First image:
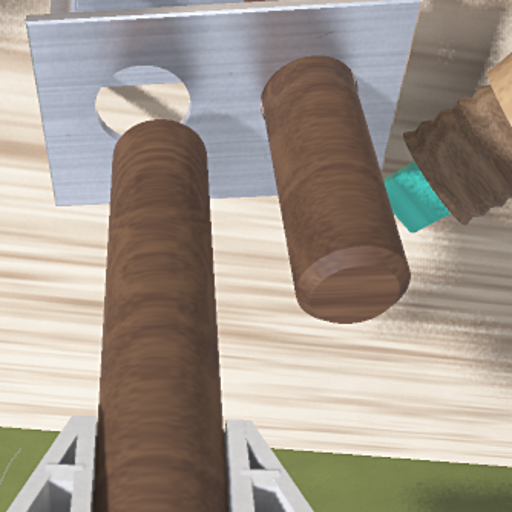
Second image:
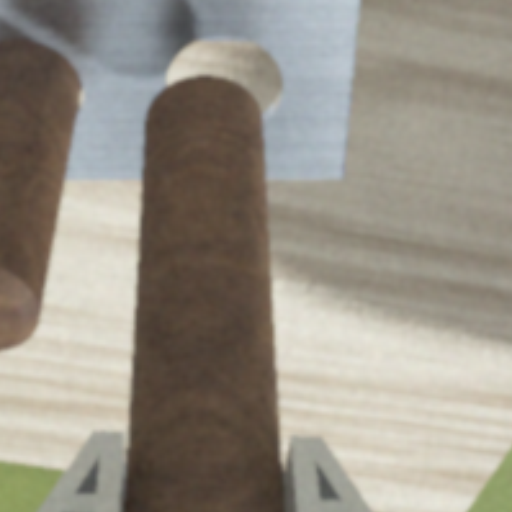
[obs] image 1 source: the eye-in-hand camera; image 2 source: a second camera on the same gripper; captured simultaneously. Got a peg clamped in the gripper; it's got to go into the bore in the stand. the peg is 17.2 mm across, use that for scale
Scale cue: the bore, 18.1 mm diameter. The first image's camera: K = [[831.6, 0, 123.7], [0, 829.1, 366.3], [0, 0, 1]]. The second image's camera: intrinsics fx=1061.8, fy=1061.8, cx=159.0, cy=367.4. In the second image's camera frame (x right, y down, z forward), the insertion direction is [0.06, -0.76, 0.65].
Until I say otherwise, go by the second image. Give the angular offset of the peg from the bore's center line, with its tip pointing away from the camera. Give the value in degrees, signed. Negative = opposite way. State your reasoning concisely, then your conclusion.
If it were straight, the peg would be seen about 36° from end-on
It's seen about 38° from end-on
Its tail end leans 38 - 36 = 2° farther from the camera, so its tip points closer to the camera
Answer: -2
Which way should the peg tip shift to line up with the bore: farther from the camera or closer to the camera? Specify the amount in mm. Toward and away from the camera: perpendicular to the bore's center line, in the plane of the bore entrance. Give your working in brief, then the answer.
The second image: tip at x=203, y=116, bore at x=224, y=87
The first image: tip at x=159, y=152, bore at x=143, y=107
Let g be the gap along the axis, d the offset away from the second image's camera, and s the offset to the right in the second image
s ≈ -2.9 mm
In the second image it looks 4.1 mm out along the axis: 0.56 g + 0.83 d + 0.01 s = 4.1
In the first image it looks 8.1 mm out along the axis: 0.58 g - 0.81 d - 0.03 s = 8.1
Solving: g = 10.7 mm, d = -2.2 mm
Answer: 2.2 mm farther
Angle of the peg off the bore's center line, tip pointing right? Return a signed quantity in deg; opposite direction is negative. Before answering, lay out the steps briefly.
Tip at x=203, y=116
50 mm back along its center line: x=203, y=384
If it were straight, that would be at x=190, y=375
The difference has a component of 14.2 px right
At about 8.59 px/mm, that's 14.2 / 8.59 = 1.7 mm
Its tail end leans asin(1.7 / 50) = 2° that way, so its tip points left
Answer: -2
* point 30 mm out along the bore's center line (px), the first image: x=146, y=216
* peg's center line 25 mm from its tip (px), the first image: x=159, y=246
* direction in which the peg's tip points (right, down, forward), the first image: [0.03, -0.78, 0.63]
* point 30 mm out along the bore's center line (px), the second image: x=220, y=216
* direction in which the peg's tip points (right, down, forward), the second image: [0.03, -0.78, 0.63]
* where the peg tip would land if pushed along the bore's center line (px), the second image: x=206, y=74
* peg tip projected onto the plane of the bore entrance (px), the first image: x=157, y=117
